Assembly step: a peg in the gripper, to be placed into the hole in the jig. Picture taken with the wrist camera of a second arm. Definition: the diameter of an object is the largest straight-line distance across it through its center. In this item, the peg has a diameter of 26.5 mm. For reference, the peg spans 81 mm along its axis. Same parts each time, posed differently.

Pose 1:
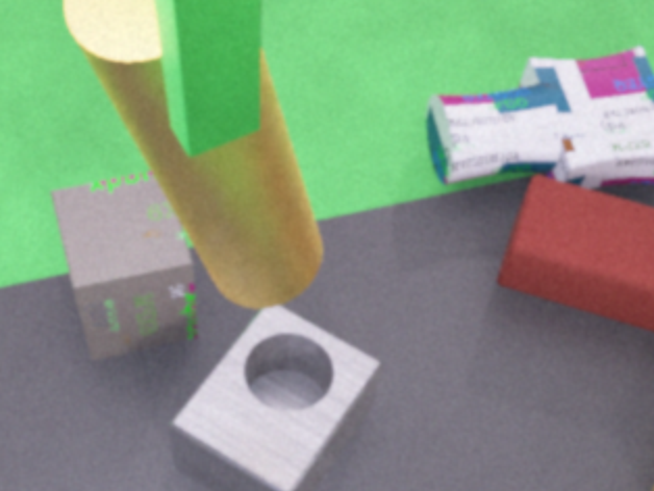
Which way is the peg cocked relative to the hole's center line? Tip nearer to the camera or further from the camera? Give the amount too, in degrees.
9.0° further
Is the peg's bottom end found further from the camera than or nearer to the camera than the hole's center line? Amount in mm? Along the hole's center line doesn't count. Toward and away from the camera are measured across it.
8.4 mm nearer
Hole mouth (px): (288, 371)
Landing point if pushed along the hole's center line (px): (258, 393)

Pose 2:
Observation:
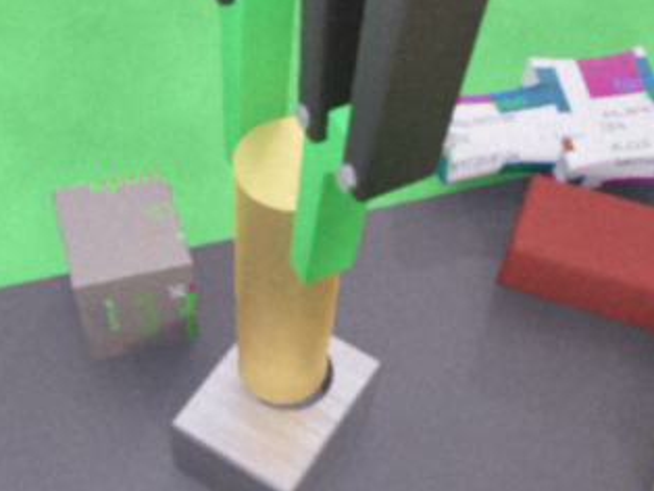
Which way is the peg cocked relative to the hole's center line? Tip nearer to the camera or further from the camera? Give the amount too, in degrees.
1.5° nearer
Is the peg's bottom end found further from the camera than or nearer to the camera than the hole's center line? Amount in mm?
1.0 mm further
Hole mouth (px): (288, 371)
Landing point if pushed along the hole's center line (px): (281, 367)

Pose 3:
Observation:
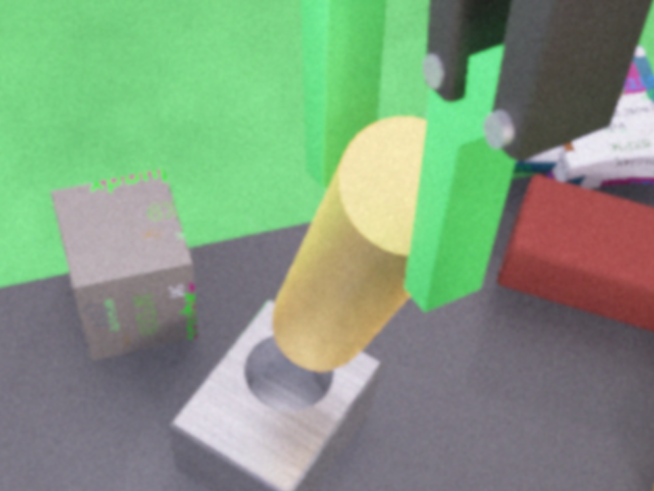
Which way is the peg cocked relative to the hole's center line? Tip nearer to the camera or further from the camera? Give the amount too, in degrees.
14.8° further
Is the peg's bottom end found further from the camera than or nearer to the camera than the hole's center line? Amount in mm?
1.5 mm nearer
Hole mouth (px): (288, 371)
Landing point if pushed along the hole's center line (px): (311, 378)

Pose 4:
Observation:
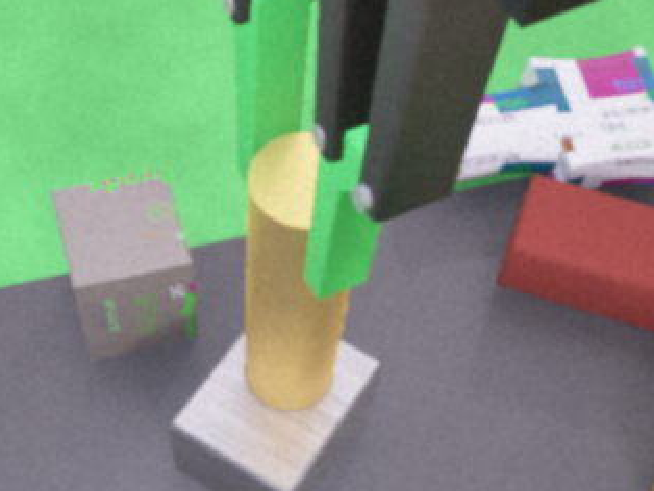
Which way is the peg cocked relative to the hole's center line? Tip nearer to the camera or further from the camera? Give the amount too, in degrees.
0.0°
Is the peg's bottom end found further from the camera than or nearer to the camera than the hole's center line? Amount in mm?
0.0 mm
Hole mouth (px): (288, 371)
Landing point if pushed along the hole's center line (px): (288, 371)

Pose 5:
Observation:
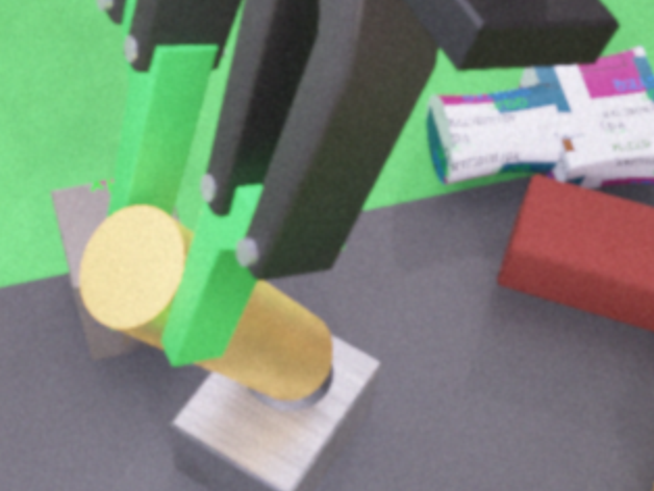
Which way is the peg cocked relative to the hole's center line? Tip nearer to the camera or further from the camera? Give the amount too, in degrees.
19.6° further
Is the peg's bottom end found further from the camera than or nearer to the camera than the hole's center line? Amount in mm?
0.1 mm further
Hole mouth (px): (288, 371)
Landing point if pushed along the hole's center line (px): (289, 371)

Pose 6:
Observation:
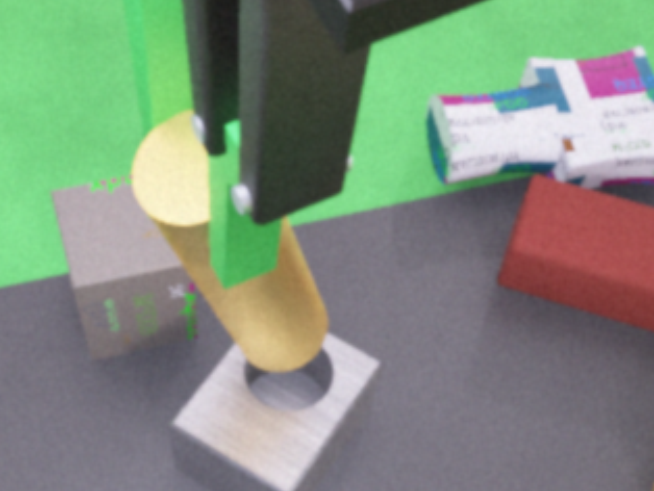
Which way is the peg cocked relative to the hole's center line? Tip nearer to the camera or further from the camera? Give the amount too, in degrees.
10.2° further
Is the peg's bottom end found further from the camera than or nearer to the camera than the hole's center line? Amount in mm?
5.0 mm further
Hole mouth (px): (288, 371)
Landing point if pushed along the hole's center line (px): (279, 355)

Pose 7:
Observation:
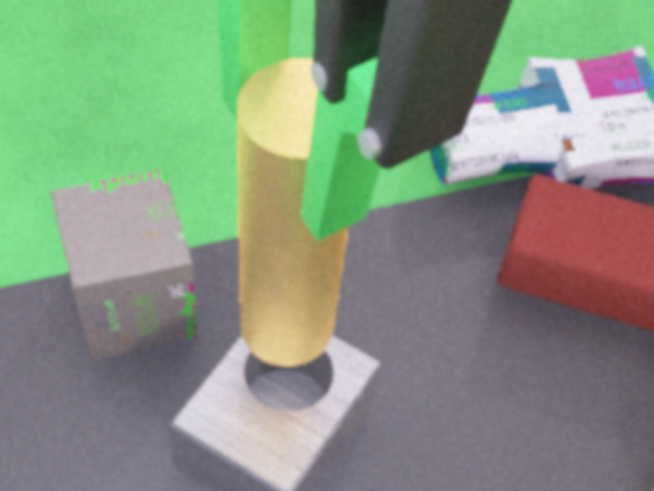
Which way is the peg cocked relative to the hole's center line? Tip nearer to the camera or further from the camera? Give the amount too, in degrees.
0.5° further
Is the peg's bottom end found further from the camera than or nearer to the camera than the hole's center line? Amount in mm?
6.0 mm further
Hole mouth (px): (288, 371)
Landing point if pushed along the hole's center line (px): (284, 353)

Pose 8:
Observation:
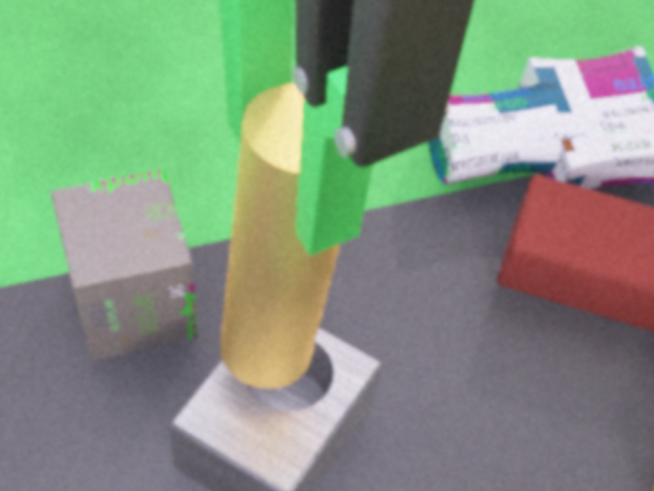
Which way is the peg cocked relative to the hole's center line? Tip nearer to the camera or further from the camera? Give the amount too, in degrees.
3.6° nearer
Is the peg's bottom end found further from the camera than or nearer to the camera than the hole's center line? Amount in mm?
1.4 mm further
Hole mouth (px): (288, 371)
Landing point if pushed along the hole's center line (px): (264, 365)
